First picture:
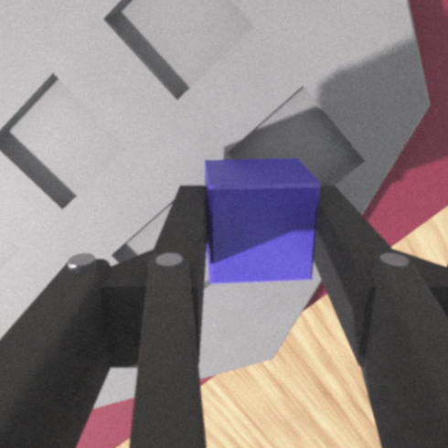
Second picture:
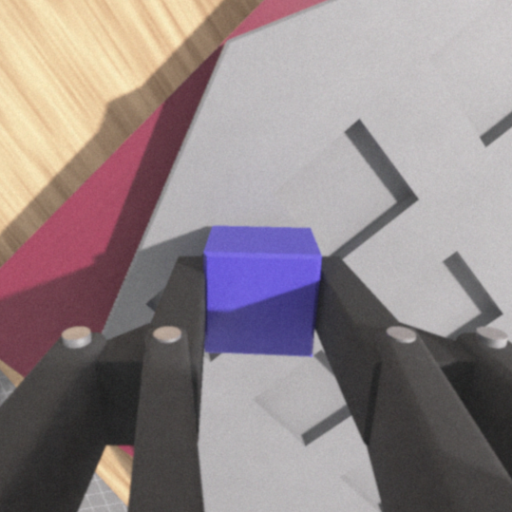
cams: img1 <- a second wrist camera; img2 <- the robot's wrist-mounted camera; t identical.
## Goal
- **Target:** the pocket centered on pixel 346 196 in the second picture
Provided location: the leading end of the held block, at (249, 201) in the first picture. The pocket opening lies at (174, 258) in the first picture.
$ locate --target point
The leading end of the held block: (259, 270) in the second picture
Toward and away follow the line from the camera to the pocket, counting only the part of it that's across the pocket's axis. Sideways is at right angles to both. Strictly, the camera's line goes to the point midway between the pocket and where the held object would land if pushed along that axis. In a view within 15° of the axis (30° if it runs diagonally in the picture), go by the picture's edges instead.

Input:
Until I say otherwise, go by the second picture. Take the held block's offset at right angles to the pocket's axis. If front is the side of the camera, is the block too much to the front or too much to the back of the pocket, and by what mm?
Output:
Too much to the back, 4.6 mm.
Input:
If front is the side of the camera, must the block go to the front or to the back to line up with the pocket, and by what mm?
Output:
To the front, 4.6 mm.
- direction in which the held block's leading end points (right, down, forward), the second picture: [0.08, -0.36, 0.93]
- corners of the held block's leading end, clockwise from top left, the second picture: (216, 227), (306, 229), (300, 311), (216, 308)
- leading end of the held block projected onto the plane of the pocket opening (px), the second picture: (258, 266)
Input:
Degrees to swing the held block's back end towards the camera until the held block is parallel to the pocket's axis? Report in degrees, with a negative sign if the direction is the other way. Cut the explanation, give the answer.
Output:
-5.4
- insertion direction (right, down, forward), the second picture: [-0.03, -0.41, 0.91]
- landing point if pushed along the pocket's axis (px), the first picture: (249, 198)
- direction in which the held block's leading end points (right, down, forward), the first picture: [-0.08, -0.35, 0.93]
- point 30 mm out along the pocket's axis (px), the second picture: (384, 230)
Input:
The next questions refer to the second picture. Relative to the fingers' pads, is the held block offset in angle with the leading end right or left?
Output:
right
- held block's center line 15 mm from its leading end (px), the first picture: (257, 220)
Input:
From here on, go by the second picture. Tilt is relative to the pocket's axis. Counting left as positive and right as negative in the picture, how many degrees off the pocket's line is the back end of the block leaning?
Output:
3.8°
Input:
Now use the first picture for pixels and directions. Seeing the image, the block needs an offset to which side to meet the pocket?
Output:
The left
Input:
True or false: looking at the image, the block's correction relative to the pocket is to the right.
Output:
False
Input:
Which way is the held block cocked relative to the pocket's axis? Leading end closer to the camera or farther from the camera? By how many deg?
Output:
1.7 degrees closer
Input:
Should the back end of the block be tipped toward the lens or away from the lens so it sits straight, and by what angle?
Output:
Toward the lens, 1.7°
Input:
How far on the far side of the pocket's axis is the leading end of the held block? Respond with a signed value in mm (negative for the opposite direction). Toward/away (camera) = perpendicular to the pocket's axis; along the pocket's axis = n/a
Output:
-24.4
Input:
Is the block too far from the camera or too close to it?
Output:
Too close to the camera, by 24.4 mm.
